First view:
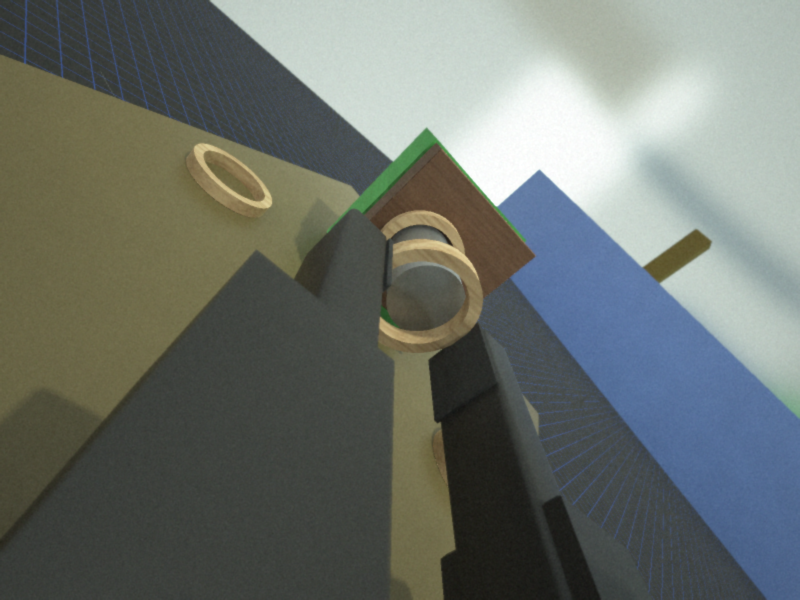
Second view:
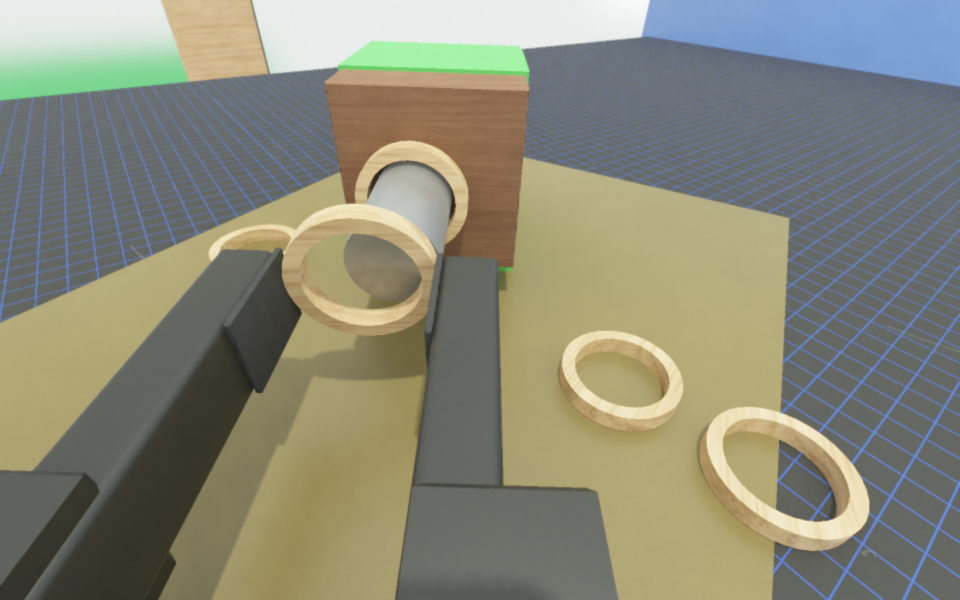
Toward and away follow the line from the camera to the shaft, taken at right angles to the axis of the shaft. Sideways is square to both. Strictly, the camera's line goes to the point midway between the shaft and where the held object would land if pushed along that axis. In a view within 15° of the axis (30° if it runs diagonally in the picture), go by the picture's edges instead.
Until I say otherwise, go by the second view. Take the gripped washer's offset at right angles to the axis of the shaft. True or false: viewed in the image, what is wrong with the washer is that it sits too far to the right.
False
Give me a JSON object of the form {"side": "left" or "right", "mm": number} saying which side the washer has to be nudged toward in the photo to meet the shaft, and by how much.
{"side": "right", "mm": 6}
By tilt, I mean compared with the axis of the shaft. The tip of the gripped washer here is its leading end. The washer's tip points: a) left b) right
a
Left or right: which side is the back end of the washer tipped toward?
Right
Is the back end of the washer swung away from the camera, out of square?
Yes
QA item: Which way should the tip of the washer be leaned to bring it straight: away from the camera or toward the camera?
The tip should be leaned 2° away from the camera.
